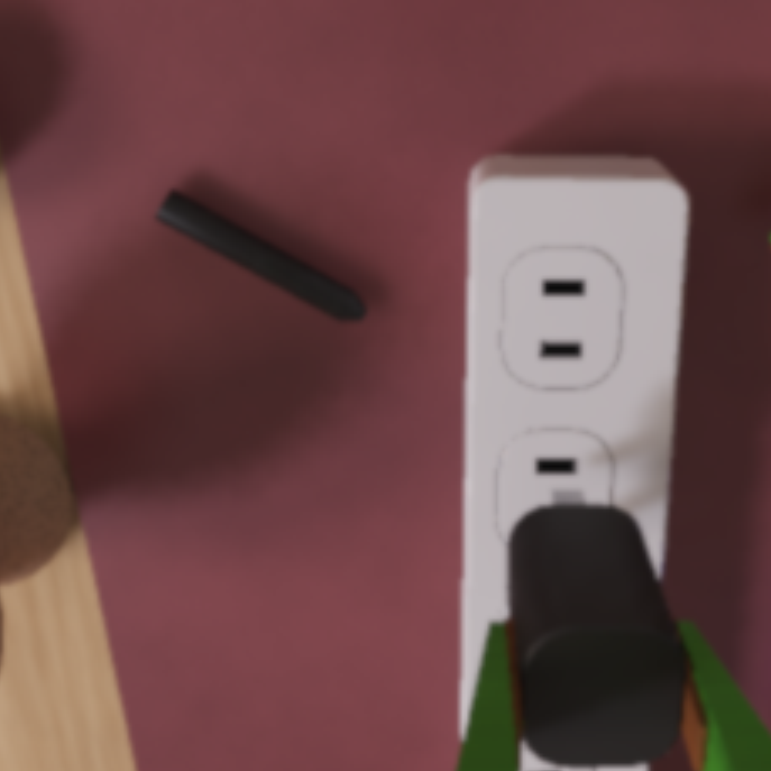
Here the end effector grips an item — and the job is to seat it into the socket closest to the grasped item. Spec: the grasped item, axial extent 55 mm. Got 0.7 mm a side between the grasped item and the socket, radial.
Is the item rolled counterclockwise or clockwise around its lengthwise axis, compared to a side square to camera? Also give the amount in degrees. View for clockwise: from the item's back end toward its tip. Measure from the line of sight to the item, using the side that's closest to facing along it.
12.9° clockwise

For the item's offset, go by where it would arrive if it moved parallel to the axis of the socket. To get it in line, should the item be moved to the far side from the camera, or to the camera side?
To the camera side, 3 mm.

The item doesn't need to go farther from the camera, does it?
No, it doesn't.

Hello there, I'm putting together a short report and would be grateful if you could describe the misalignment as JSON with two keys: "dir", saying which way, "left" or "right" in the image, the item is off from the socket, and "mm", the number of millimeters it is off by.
{"dir": "right", "mm": 1}
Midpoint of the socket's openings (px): [555, 495]
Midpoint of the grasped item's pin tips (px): [565, 520]
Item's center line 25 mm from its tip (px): [579, 591]
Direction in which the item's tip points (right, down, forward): [-0.03, -0.28, 0.96]
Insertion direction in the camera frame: [-0.03, -0.28, 0.96]
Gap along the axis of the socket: 6 mm
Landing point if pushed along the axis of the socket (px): [562, 506]
